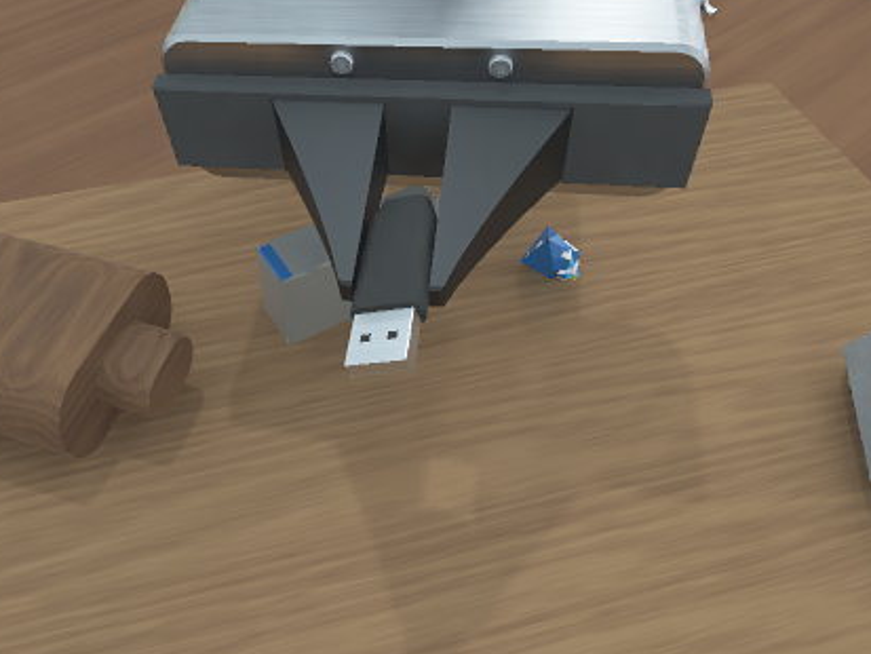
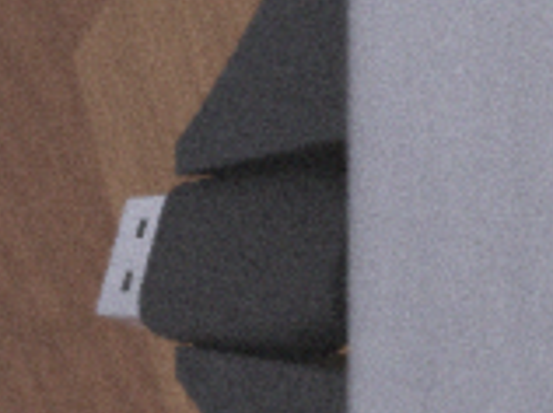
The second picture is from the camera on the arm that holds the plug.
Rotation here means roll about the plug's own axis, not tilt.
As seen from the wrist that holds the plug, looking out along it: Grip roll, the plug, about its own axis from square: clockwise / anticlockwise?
clockwise
